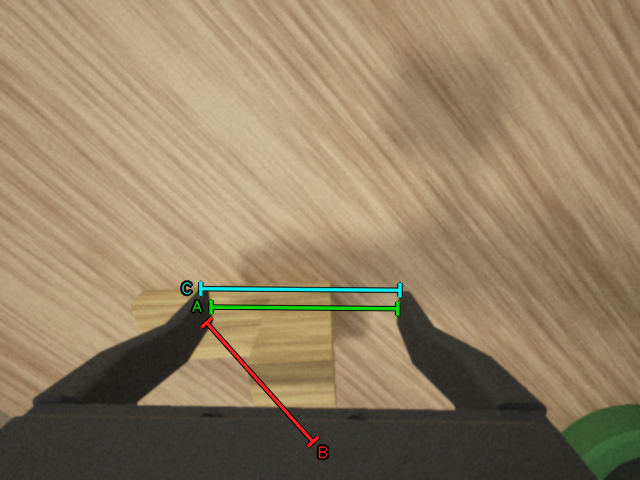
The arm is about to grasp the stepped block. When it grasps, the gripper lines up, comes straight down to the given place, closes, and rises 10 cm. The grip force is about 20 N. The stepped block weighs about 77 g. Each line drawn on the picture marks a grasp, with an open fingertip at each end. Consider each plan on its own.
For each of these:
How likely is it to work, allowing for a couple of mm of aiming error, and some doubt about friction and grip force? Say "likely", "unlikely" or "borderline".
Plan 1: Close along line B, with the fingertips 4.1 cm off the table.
unlikely
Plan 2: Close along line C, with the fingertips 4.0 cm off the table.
unlikely
